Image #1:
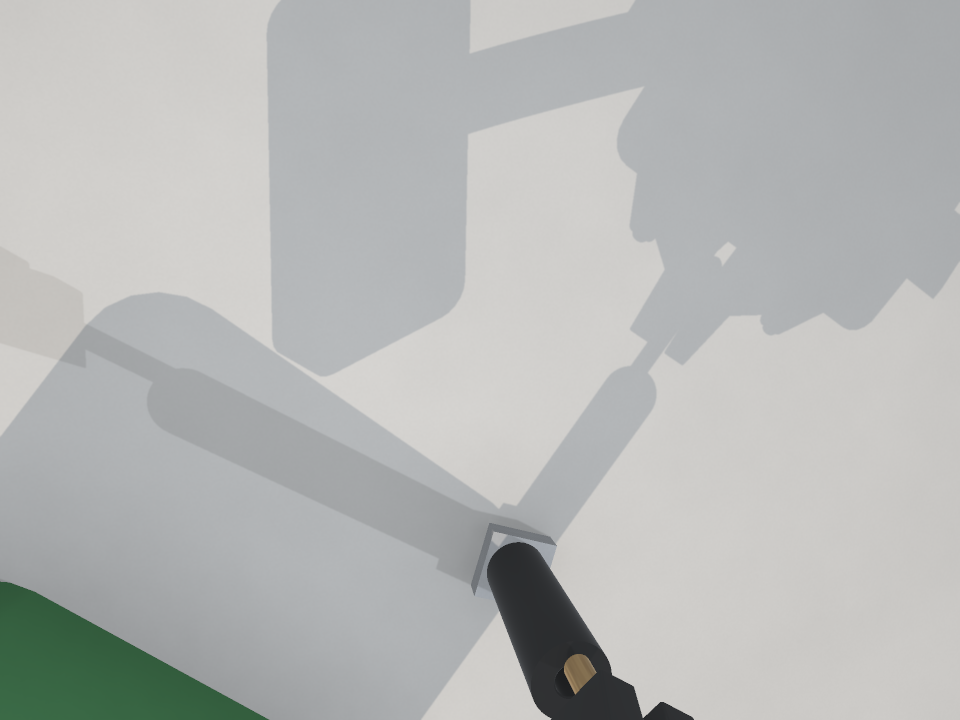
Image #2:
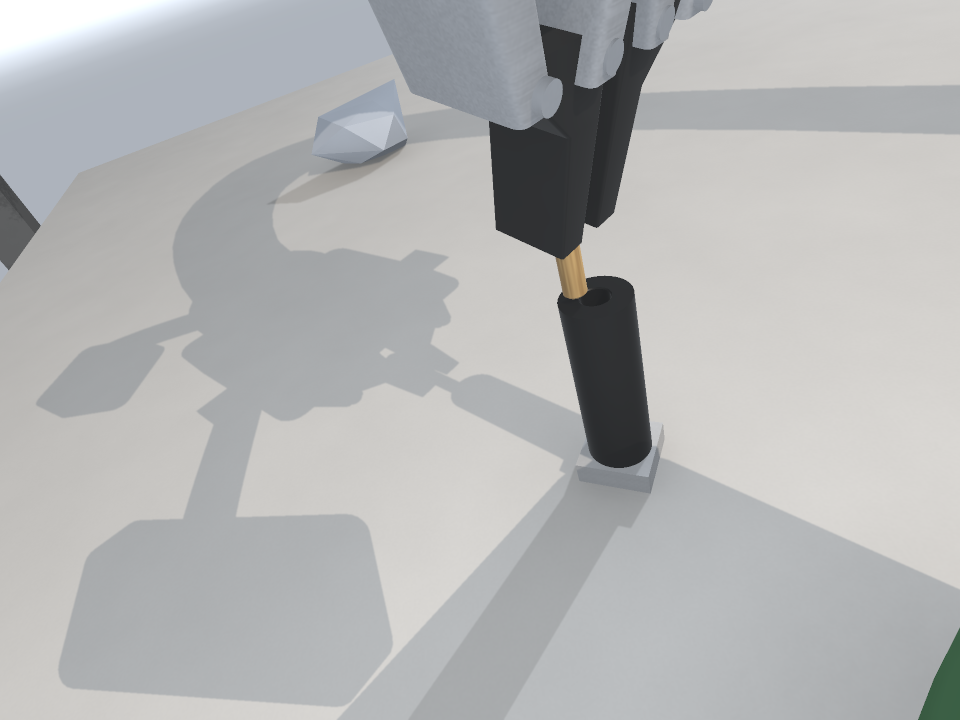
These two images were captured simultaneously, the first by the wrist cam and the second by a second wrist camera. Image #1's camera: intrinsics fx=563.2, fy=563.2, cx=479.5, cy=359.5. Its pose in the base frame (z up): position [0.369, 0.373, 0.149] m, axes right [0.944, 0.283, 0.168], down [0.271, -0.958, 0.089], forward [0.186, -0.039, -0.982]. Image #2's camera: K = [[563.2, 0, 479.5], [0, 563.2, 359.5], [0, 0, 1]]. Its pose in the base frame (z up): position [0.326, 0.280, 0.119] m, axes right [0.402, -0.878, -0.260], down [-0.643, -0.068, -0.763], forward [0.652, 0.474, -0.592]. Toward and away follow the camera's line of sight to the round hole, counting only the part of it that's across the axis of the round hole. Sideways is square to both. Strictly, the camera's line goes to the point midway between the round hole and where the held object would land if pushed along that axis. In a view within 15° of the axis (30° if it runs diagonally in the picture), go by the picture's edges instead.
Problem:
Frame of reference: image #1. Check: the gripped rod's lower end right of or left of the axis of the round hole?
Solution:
right
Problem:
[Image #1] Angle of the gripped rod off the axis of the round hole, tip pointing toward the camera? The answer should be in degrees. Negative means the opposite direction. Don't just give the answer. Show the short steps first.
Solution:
If it were straight, the gripped rod would be seen about 38° from end-on
It's seen about 38° from end-on
Its back end leans 38 - 38 = 0°
Answer: 0
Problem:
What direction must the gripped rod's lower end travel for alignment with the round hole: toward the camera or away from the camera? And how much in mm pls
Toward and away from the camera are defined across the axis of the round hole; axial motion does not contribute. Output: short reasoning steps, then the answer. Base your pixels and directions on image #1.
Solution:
Image #1: tip at (576, 665), round hole at (571, 681)
Image #2: tip at (575, 294), round hole at (595, 296)
Let g be the gap along the axis, d the offset away from image #1's camera, and s the offset to the right in image #1
s ≈ 2.1 mm
In image #1 it looks -1.9 mm out along the axis: 0.63 g + 0.78 d - 0.01 s = -1.9
In image #2 it looks -3.9 mm across the axis (right is positive): 0.92 d - 0.39 s = -3.9
Solving: g = 1.2 mm, d = -3.3 mm
Answer: away, 3.3 mm
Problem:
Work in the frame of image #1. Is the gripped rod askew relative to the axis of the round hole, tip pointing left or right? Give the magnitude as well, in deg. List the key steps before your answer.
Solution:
Tip at (576, 665)
10 mm back along its center line: (595, 701)
If it were straight, that would be at (595, 701)
The difference has a component of 0.0 px left
At about 5.91 px/mm, that's 0.0 / 5.91 = 0.0 mm
Its back end leans asin(0.0 / 10) = 0° that way
Answer: 0°
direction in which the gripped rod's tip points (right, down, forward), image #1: [-0.17, -0.09, 0.98]
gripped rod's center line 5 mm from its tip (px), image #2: (571, 273)
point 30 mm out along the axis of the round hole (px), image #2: (571, 157)
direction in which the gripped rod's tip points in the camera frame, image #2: [0.26, 0.76, 0.59]
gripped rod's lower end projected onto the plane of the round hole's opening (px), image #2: (576, 298)
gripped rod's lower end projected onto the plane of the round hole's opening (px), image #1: (574, 661)
